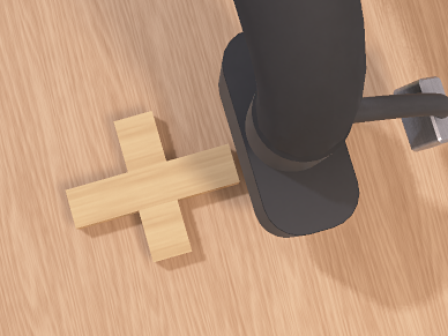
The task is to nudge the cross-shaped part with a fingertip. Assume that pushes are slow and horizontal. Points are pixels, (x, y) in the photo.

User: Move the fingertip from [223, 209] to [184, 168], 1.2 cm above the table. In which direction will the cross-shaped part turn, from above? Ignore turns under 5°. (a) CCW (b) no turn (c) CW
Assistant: a
